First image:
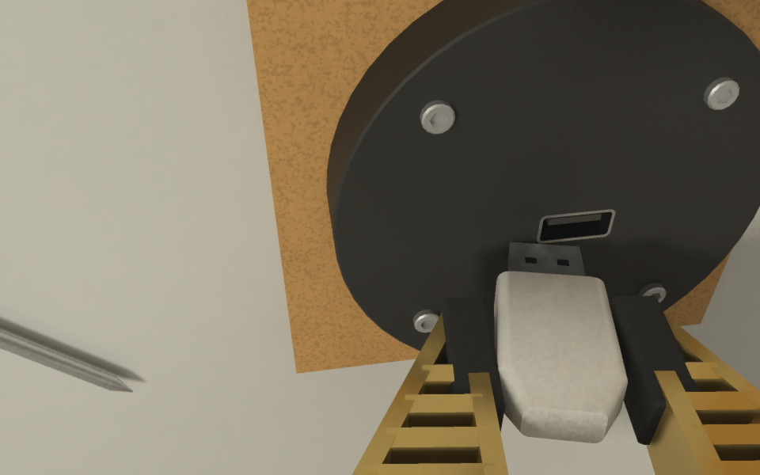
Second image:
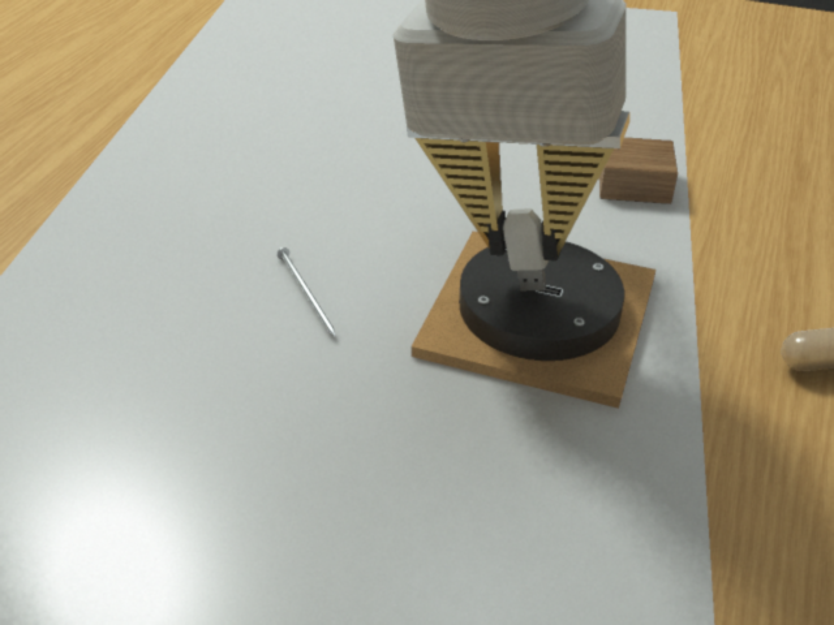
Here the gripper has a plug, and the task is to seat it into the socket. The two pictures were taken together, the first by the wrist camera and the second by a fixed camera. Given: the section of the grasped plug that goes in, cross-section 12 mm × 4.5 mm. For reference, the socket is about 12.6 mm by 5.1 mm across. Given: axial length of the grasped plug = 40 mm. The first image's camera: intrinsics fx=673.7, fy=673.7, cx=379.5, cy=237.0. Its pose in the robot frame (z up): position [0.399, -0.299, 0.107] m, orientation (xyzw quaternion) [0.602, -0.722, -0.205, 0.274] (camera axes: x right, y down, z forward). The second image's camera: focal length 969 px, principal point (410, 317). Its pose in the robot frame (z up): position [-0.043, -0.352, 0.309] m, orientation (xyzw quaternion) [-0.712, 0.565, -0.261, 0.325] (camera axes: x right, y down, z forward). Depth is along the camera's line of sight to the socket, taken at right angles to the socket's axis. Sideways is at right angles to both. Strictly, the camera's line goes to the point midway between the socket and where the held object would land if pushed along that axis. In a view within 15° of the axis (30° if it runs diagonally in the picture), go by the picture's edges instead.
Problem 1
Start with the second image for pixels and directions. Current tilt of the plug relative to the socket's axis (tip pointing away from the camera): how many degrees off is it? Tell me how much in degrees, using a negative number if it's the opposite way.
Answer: -10.6
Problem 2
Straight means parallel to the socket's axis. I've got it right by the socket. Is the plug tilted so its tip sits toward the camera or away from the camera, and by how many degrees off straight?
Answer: Tip toward the camera, 10.6°
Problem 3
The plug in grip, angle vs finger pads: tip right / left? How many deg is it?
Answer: 8.3° right
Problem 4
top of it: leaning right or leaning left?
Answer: left
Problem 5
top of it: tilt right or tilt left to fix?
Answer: right
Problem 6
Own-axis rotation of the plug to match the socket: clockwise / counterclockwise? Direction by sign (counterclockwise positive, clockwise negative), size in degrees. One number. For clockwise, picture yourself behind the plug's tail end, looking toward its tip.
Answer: 0.0
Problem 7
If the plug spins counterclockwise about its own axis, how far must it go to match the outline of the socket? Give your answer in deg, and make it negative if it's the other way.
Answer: 0.0
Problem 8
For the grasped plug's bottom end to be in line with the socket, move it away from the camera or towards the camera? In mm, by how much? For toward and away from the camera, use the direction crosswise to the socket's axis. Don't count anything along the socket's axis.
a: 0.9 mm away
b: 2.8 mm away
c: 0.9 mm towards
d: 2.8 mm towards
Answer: b
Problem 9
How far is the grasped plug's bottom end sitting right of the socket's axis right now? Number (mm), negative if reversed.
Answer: -6.7
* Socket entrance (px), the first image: (575, 226)
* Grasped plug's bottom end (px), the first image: (543, 254)
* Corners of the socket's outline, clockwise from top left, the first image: (543, 218), (612, 211), (606, 234), (539, 241)
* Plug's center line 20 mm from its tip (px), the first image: (551, 325)
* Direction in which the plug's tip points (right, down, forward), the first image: [0.14, -0.52, 0.84]
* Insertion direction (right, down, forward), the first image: [-0.15, -0.63, 0.77]
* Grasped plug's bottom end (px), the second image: (533, 288)
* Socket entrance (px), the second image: (548, 289)
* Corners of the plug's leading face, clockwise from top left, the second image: (522, 286), (547, 286), (544, 290), (520, 291)
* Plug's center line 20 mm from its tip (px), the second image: (526, 250)
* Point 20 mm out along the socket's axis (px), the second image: (552, 256)
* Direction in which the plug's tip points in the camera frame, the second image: [0.22, 0.86, 0.45]
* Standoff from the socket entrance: 2.0 mm
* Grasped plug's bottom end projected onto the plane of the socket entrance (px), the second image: (533, 292)
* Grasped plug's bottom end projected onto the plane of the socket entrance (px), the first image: (539, 246)
